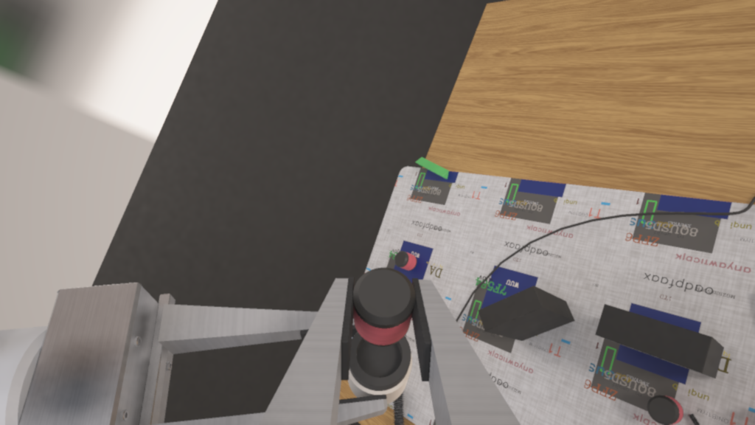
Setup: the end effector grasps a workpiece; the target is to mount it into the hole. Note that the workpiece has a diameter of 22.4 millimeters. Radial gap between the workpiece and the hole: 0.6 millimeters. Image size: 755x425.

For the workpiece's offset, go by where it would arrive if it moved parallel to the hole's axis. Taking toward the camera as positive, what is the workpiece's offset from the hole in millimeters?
3.2 mm
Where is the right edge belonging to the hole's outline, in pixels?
[402, 355]
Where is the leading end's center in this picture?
[381, 320]
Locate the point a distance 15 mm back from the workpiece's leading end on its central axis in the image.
[383, 305]
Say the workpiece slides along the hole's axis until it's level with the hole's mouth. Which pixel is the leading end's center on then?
[378, 359]
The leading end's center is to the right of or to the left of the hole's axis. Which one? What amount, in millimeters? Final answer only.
0.3 mm left
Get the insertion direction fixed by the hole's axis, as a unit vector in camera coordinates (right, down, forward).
[-0.02, 0.55, 0.83]
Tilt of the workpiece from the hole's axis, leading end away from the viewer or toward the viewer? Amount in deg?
2° toward
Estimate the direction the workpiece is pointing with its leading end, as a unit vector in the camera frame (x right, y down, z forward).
[-0.03, 0.58, 0.81]
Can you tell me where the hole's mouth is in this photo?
[379, 353]
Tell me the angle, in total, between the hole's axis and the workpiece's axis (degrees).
2
